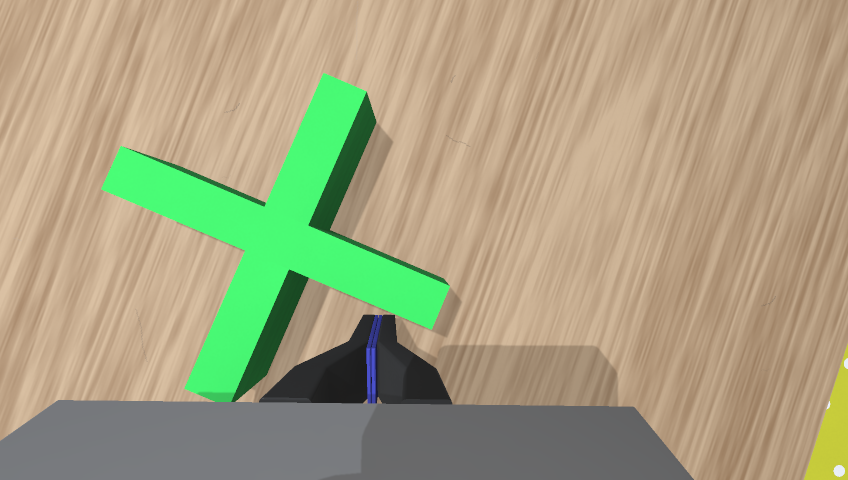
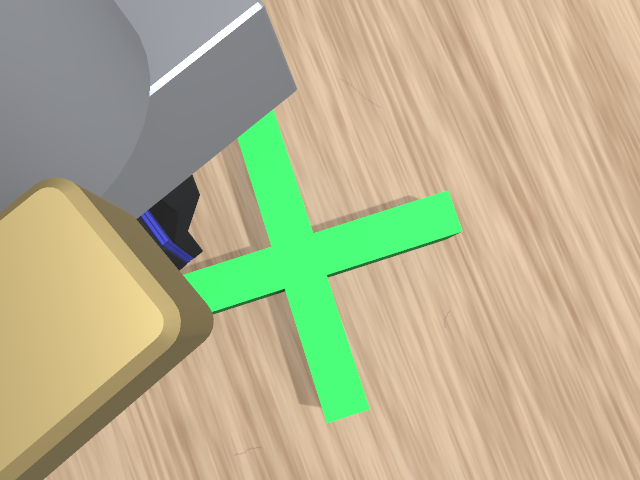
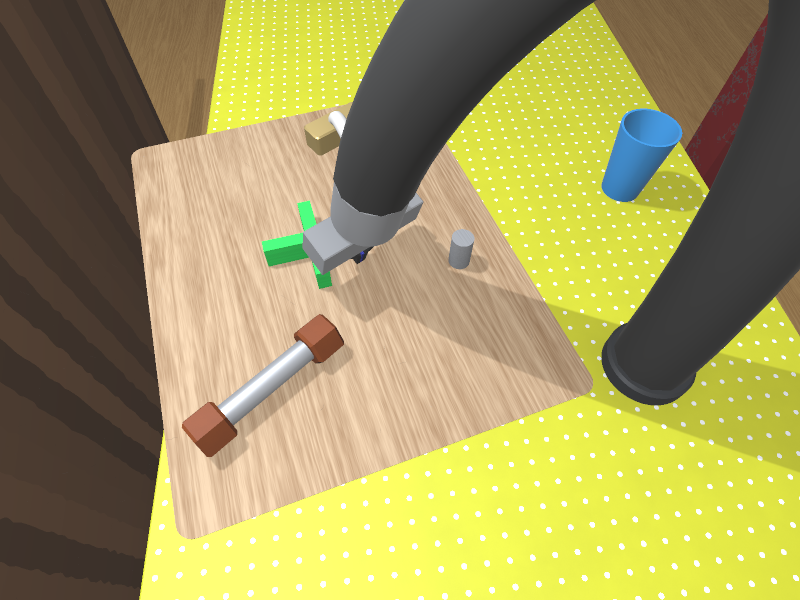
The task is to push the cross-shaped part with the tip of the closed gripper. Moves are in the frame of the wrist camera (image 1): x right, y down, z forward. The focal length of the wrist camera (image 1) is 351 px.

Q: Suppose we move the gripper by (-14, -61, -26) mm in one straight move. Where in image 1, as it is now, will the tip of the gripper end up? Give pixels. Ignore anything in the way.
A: (325, 173)

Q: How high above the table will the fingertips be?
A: 33 mm

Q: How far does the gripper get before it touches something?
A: About 6 mm
